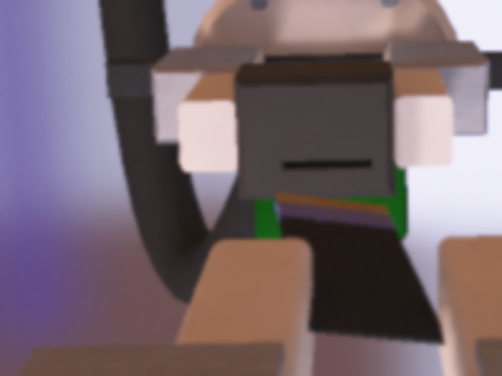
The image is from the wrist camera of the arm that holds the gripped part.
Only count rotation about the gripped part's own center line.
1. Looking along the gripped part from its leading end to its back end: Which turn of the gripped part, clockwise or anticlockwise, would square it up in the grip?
Clockwise
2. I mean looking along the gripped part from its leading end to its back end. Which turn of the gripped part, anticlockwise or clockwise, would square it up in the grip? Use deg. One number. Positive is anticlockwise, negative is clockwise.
-11
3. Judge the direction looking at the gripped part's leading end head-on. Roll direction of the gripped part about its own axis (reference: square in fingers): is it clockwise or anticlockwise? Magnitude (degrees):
11° anticlockwise
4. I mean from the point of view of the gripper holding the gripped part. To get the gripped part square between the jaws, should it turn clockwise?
No
